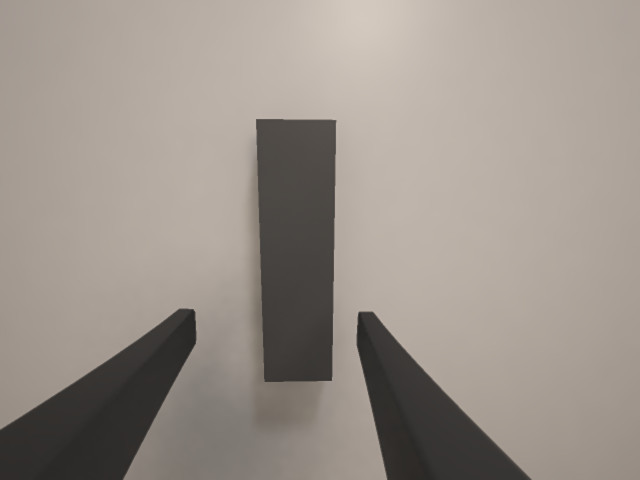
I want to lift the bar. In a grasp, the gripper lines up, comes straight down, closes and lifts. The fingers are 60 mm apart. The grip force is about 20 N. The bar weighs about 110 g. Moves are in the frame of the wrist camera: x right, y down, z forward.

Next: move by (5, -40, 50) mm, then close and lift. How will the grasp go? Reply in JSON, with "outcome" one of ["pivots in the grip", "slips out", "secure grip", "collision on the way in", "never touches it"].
{"outcome": "secure grip"}

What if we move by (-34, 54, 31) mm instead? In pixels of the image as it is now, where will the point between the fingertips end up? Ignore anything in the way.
(212, 427)

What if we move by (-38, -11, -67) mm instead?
(33, 352)

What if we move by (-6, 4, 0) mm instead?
(260, 336)

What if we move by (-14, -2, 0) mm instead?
(239, 320)
